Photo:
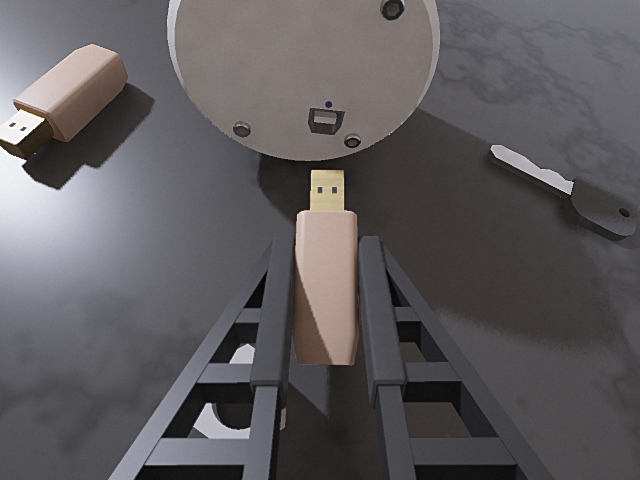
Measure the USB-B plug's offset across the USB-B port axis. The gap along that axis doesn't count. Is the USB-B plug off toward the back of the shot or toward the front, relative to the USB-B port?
Toward the front
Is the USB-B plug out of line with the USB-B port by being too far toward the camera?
Yes
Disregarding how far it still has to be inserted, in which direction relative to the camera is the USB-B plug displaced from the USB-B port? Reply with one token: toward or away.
toward
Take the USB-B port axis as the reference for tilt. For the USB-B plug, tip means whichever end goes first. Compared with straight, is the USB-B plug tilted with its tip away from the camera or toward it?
It's tilted with its tip toward the camera.
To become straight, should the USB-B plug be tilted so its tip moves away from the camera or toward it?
It should be tilted so its tip moves away from the camera.
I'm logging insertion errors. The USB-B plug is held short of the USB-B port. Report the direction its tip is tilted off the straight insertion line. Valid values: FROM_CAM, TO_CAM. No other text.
TO_CAM
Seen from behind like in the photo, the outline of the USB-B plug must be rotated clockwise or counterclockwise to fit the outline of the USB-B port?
clockwise
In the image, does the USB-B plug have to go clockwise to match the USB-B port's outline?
Yes.
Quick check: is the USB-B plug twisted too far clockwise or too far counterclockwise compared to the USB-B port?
counterclockwise
